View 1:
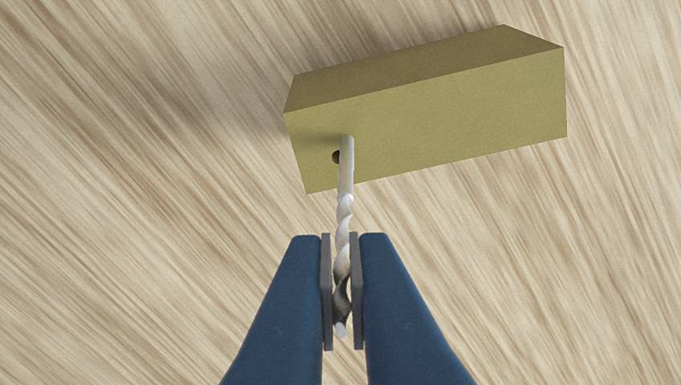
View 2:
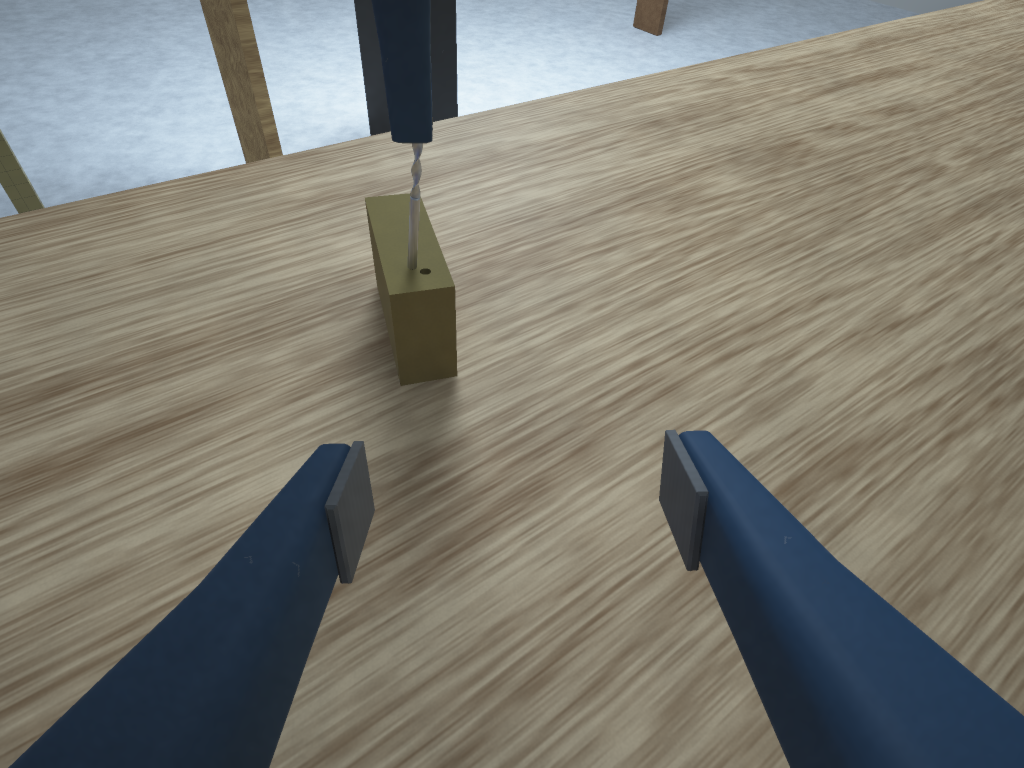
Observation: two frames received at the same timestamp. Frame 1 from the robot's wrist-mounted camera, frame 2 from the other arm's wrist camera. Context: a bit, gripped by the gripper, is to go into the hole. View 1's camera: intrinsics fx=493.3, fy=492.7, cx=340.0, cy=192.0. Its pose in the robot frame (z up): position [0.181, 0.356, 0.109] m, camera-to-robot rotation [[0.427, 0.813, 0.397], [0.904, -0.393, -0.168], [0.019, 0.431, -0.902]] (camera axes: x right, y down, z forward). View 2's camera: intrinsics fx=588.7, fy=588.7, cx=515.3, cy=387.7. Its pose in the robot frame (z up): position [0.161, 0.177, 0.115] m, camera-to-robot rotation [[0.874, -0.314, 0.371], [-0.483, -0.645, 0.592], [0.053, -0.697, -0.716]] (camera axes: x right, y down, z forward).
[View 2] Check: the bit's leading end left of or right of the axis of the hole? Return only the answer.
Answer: Left
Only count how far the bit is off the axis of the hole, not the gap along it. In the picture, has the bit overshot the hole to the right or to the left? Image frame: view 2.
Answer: It has overshot to the left.
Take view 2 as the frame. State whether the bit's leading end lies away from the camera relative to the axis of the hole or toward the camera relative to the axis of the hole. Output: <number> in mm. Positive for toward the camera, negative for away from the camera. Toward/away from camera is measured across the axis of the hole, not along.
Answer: -2.4
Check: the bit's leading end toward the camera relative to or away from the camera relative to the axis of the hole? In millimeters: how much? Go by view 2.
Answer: 2.4 mm away
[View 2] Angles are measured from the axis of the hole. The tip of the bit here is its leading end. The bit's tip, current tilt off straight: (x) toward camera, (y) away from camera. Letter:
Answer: y
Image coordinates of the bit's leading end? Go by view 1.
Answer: (347, 139)
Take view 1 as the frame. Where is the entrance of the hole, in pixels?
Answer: (339, 157)
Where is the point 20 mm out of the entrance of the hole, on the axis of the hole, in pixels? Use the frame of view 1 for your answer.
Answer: (340, 191)
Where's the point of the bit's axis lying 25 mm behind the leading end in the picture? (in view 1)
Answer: (345, 193)
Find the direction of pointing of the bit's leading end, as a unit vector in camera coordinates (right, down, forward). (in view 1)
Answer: [0.03, -0.53, 0.85]
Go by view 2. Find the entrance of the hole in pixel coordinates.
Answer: (425, 271)
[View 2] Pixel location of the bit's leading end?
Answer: (412, 267)
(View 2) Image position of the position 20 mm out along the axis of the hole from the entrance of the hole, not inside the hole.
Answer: (421, 219)
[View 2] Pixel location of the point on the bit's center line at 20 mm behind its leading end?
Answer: (414, 217)
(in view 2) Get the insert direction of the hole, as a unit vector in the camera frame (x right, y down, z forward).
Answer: [-0.05, 0.70, 0.72]
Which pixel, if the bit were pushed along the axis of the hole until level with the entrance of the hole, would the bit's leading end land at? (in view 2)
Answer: (412, 268)
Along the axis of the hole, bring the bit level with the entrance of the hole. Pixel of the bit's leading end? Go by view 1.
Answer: (347, 139)
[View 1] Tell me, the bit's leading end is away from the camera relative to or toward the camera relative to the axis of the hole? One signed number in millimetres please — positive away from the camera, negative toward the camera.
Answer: -4.5
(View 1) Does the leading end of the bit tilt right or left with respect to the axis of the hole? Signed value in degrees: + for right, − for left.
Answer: 3
